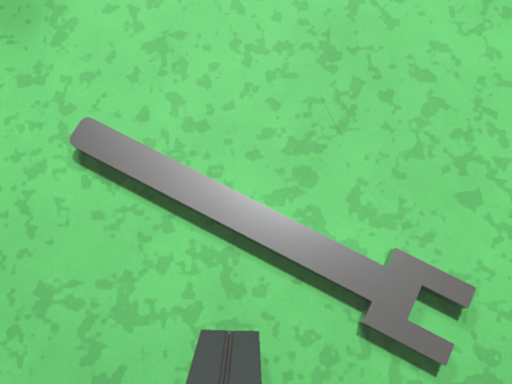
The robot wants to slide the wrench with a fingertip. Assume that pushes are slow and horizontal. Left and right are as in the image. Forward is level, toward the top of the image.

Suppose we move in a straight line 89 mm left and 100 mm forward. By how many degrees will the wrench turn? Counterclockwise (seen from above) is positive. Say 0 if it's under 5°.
0

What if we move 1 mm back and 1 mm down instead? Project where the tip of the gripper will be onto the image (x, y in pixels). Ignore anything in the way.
[230, 345]
